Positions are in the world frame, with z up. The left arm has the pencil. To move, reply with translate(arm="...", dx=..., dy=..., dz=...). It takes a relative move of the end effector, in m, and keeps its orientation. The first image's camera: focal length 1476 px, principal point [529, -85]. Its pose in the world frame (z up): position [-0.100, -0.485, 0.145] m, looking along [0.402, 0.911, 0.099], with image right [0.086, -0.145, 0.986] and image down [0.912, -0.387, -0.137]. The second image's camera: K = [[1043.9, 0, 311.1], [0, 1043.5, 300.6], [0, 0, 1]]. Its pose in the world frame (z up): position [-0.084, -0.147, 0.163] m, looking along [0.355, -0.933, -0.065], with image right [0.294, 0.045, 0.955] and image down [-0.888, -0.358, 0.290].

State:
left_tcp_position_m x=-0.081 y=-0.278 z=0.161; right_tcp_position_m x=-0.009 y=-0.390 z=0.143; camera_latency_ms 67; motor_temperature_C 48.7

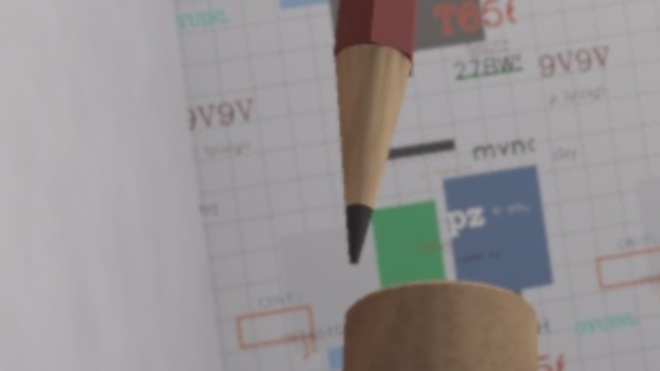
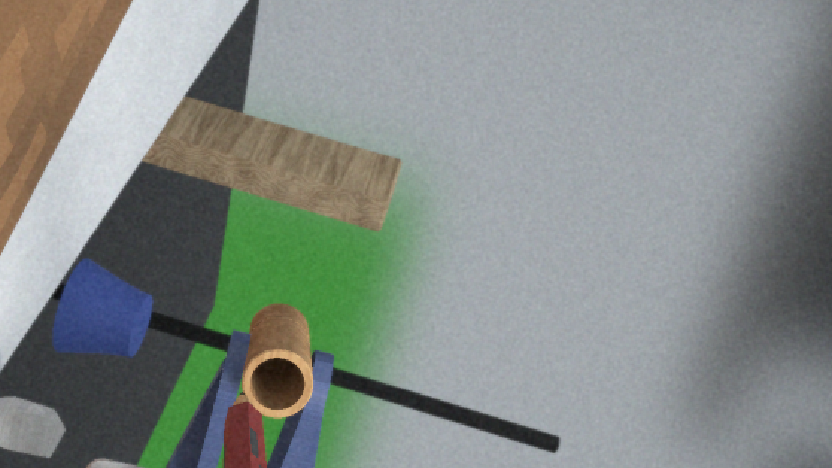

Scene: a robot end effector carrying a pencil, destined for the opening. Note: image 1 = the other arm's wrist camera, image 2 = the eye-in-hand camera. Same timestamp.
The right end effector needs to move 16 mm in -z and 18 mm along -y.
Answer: translate(arm="right", dx=0.000, dy=-0.018, dz=-0.016)
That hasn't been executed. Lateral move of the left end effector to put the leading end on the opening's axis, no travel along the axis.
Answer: translate(arm="left", dx=0.003, dy=0.001, dz=0.007)
